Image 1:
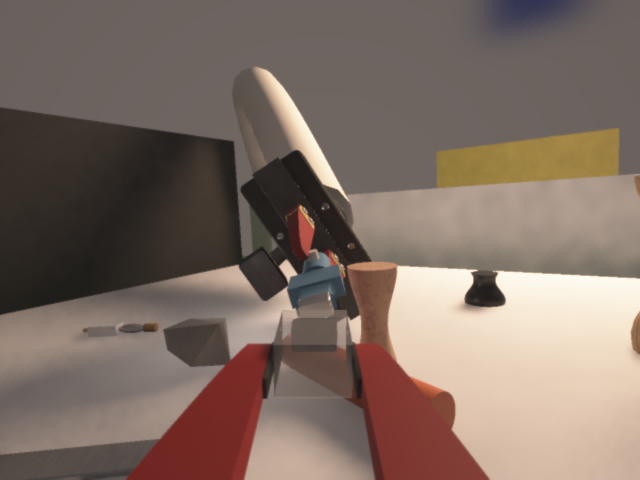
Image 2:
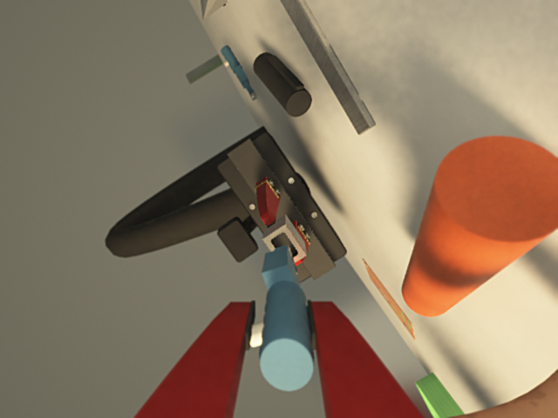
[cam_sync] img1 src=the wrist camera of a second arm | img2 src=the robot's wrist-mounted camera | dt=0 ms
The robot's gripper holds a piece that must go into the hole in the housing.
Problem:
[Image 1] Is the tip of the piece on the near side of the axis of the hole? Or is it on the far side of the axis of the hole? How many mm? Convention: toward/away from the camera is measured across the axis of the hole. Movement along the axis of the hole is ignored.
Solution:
far side, 0.8 mm
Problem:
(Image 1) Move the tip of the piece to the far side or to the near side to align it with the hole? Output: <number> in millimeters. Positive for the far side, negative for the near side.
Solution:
-0.8
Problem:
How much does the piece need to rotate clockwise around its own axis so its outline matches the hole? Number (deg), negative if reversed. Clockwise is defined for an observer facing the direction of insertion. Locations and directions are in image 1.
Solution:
-15
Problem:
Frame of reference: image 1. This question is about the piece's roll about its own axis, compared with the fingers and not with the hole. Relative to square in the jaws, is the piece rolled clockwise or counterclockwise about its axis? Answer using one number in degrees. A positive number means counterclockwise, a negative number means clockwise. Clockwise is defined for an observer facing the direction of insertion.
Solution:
18
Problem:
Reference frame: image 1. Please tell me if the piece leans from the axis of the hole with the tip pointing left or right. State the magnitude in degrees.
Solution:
0°
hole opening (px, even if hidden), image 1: (314, 331)
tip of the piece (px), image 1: (315, 311)
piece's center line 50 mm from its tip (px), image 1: (316, 274)
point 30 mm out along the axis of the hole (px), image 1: (315, 298)
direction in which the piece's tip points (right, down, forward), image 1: [0.00, 0.18, -0.98]
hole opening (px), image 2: (284, 247)
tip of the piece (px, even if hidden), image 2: (286, 258)
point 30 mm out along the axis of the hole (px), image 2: (284, 268)
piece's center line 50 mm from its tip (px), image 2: (286, 314)
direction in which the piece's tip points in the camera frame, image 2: [0.02, -0.18, 0.98]
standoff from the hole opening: 18.4 mm
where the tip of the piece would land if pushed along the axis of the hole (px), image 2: (286, 246)
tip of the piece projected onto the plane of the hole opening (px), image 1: (315, 333)
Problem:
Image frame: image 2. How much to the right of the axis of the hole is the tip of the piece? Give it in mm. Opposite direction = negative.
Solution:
0.8
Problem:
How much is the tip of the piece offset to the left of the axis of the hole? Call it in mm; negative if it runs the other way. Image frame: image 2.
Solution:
-0.8
